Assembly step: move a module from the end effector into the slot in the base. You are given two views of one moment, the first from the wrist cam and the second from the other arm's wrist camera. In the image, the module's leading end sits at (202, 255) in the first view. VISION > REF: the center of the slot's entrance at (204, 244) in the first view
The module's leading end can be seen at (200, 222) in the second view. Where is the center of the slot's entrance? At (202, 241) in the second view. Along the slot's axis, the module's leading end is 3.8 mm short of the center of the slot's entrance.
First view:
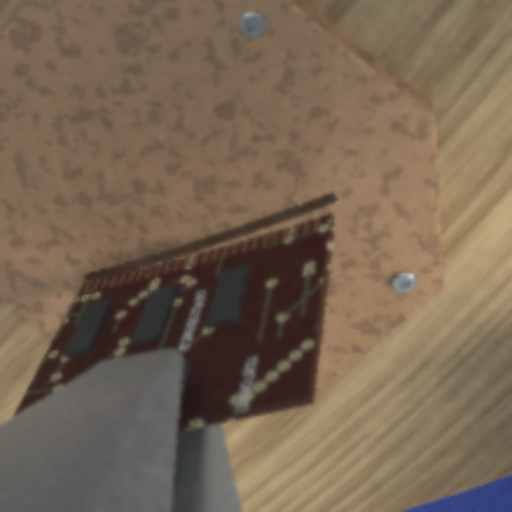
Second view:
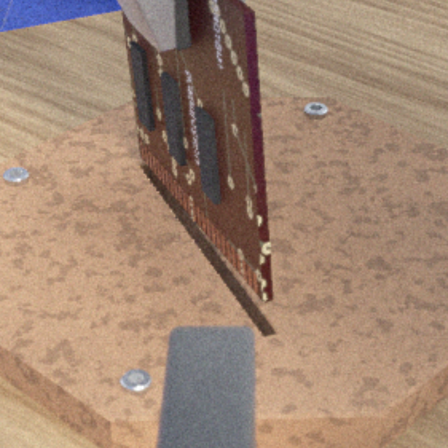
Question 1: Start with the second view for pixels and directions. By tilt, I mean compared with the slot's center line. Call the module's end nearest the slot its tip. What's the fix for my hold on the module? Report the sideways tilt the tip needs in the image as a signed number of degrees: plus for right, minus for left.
-4°
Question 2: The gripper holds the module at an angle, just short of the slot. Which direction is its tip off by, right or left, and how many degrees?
Right, 4 degrees
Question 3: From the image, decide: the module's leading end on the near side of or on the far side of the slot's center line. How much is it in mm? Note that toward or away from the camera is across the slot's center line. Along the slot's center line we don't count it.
0.1 mm to the near side
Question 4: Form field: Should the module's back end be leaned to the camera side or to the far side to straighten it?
The back end should be leaned 3° to the camera side.
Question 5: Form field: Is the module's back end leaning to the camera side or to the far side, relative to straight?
The back end leans 3° to the far side.
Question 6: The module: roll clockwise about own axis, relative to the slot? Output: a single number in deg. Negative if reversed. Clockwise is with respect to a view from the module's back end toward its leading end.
0
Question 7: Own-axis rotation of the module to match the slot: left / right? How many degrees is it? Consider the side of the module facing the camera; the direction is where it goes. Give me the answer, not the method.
0 deg
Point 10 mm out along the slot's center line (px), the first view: (196, 273)
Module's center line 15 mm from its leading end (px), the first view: (184, 306)
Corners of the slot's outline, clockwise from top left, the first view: (83, 275), (332, 192), (337, 202), (88, 283)
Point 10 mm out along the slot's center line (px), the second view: (201, 189)
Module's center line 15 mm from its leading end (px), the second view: (192, 140)
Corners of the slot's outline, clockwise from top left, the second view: (139, 164), (150, 162), (276, 331), (263, 335)
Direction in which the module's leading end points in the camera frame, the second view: [0.05, 0.82, 0.57]
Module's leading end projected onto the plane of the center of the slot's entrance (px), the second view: (201, 241)
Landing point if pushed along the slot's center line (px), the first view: (205, 244)
